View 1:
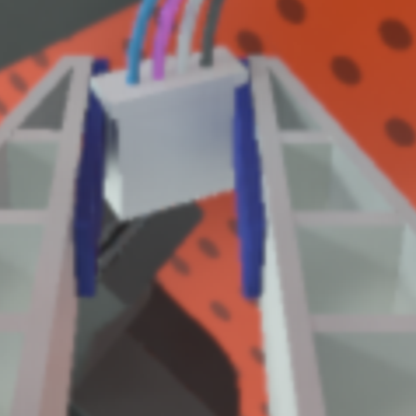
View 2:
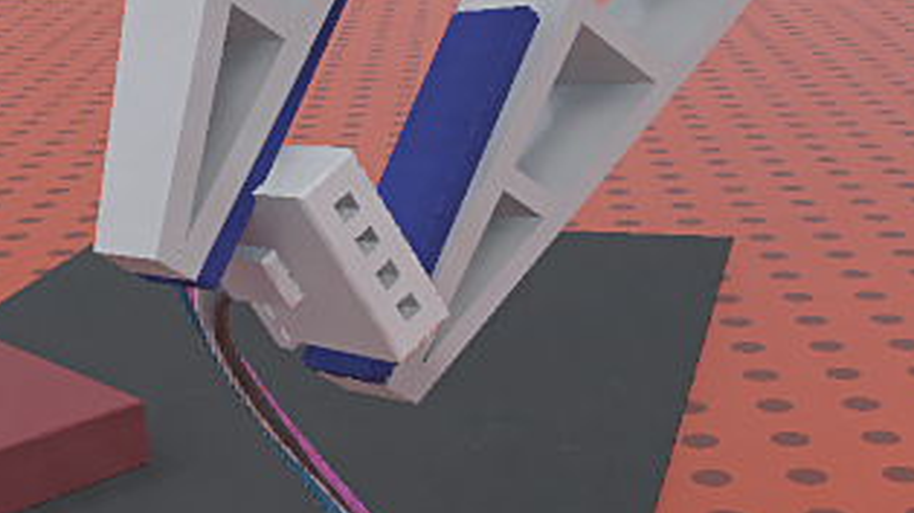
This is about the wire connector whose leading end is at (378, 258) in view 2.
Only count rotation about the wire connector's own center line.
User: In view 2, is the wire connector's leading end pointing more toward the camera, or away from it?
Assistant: Toward

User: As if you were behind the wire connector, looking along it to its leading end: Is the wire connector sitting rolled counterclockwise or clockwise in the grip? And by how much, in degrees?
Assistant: 25° counterclockwise
